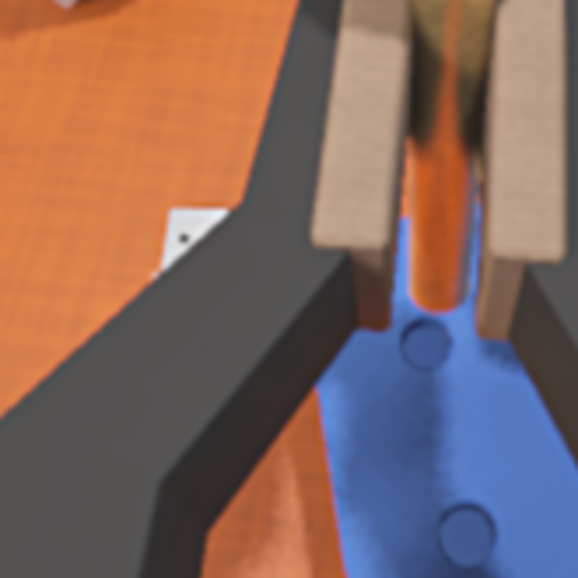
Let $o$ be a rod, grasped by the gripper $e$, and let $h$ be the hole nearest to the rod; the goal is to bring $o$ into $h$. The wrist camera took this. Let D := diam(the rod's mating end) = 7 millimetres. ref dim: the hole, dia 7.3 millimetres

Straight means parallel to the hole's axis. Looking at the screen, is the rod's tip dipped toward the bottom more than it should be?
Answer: Yes
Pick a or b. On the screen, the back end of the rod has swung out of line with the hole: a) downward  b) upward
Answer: b
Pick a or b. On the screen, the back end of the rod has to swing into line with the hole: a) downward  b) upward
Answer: a
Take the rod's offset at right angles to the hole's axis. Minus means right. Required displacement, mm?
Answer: 0.8 mm
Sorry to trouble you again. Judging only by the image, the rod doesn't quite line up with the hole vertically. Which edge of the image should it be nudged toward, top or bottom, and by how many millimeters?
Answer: Top, 6.3 mm
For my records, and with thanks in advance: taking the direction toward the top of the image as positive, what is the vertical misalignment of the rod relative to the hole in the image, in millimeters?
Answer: -6.3 mm
